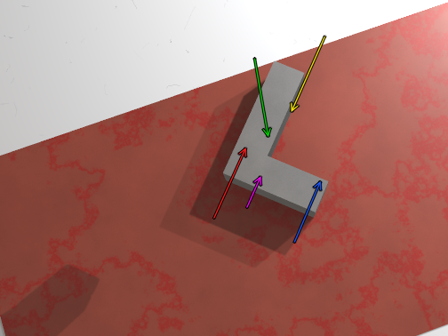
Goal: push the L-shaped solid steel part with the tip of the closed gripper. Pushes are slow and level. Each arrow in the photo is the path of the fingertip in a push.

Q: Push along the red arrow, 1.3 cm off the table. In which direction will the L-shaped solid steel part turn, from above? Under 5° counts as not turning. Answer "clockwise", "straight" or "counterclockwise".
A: clockwise
